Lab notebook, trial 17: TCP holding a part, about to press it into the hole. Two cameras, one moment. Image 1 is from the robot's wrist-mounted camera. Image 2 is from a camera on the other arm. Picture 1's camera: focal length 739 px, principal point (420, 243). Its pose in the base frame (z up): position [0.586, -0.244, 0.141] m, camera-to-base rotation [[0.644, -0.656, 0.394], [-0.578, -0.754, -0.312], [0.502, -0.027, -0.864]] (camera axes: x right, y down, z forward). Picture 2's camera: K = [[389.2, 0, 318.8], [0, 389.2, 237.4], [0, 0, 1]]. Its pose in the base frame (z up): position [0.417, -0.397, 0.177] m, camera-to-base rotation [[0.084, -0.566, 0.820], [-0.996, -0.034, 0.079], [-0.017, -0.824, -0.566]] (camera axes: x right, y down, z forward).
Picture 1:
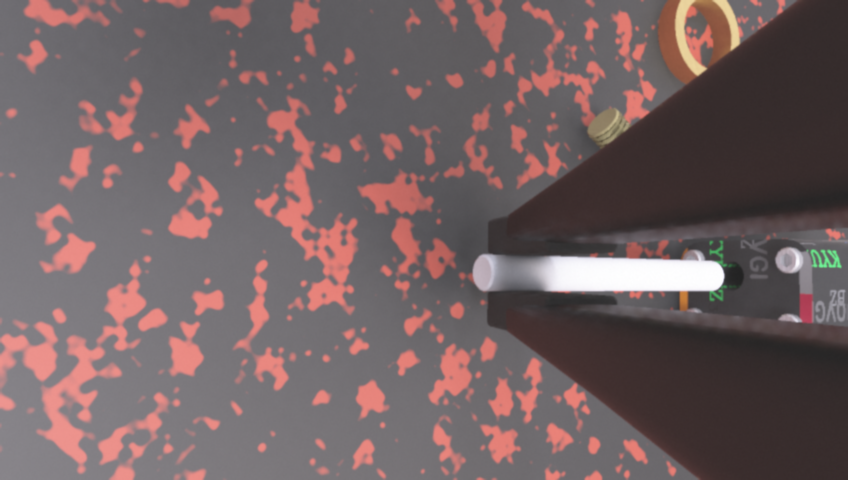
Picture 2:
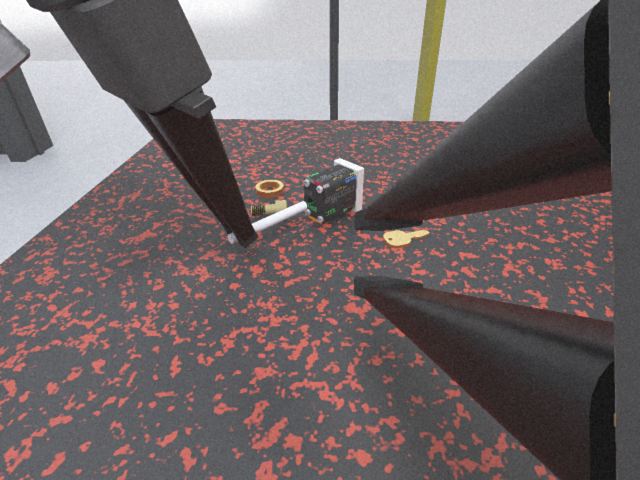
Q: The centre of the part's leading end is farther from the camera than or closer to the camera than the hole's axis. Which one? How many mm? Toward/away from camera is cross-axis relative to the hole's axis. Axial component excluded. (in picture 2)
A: 0 mm
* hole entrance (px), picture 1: (730, 276)
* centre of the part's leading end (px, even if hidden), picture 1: (711, 275)
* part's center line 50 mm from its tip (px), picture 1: (568, 273)
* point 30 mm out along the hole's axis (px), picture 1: (652, 275)
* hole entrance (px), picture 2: (311, 202)
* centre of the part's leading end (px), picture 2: (304, 205)
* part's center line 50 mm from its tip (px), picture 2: (256, 227)
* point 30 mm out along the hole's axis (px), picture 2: (284, 214)
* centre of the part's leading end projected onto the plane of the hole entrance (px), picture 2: (311, 202)
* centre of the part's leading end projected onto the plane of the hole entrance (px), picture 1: (730, 276)
